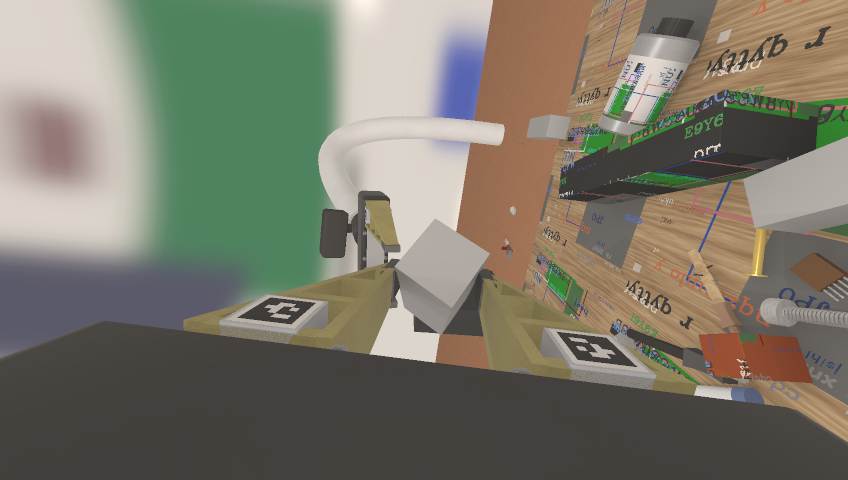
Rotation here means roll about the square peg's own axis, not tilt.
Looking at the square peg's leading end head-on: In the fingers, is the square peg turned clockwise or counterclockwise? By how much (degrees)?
counterclockwise, 29.6°

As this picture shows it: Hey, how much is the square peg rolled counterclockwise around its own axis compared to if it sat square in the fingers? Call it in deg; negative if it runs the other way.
-29.6

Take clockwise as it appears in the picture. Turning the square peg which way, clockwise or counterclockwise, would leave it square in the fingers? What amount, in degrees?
counterclockwise, 29.6°
